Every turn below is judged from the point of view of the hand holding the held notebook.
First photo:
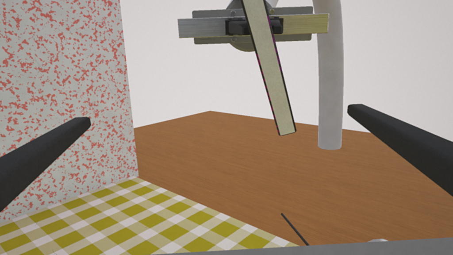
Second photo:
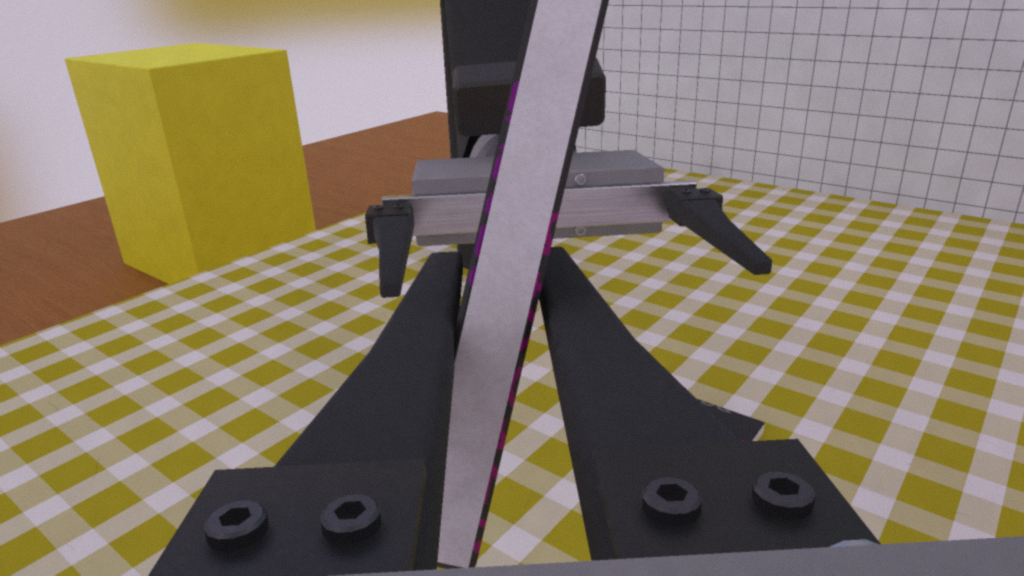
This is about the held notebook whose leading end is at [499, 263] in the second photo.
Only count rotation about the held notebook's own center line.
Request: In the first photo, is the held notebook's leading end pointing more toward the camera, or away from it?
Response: Toward
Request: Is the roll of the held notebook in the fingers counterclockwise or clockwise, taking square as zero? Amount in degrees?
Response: 16° clockwise
